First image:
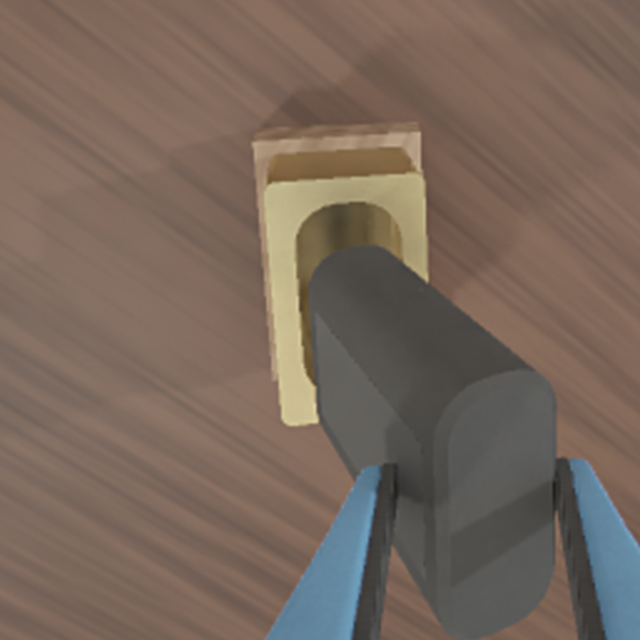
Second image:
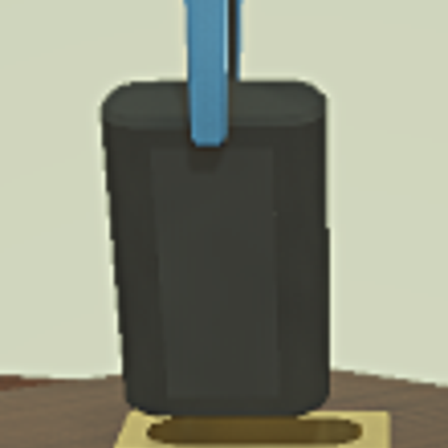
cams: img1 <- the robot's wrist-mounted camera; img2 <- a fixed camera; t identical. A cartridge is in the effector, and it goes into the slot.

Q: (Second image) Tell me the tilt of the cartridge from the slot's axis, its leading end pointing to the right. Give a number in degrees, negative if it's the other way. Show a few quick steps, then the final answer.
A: Leading end at [227, 396]
30 mm back along its center line: [220, 245]
If it were straight, that would be at [224, 230]
The difference has a component of 4.0 px to the left
At about 5.62 px/mm, that's 4.0 / 5.62 = 0.7 mm
Its rear end leans asin(0.7 / 30) = 1° that way, so its leading end points to the right
Final answer: 1
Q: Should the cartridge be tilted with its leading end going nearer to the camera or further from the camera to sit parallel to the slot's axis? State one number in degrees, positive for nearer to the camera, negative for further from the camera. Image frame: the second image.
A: 15
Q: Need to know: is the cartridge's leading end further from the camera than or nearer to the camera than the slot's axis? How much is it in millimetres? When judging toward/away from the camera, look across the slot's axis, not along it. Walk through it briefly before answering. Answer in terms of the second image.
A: The second image: leading end at [227, 396], slot at [255, 431]
The first image: leading end at [356, 339], slot at [352, 301]
Let g be the gap along the axis, d the offset away from the second image's camera, and s the offset to the right in the second image
s ≈ -5.0 mm
In the second image it looks 6.4 mm out along the axis: 0.96 g + 0.26 d = 6.4
In the first image it looks -0.3 mm across the axis (right is positive): -1.0 d + 0.02 s = -0.3
Solving: g = 6.6 mm, d = 0.2 mm
Final answer: 0.2 mm further
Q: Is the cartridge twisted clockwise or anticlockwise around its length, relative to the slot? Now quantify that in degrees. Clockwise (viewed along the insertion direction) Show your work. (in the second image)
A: Across its leading end, its midline runs from [133, 396] to [323, 396]
Matched to the slot, that would run from [133, 396] to [323, 395]
So it's rolled about 0°
Final answer: 0°
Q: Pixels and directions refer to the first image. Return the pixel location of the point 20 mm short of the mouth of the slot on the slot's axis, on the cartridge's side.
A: [359, 347]
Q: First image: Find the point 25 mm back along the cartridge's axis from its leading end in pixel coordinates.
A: [408, 400]
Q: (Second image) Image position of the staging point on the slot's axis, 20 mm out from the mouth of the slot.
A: [253, 323]
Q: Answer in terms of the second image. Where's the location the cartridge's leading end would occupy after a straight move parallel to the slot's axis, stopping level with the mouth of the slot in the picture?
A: [228, 431]
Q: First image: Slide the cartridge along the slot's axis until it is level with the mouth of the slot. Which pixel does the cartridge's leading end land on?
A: [354, 325]
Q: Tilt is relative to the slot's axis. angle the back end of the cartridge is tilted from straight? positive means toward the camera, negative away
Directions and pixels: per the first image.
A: -2°
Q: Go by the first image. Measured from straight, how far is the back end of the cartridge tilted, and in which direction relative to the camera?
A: 2°, away from the camera
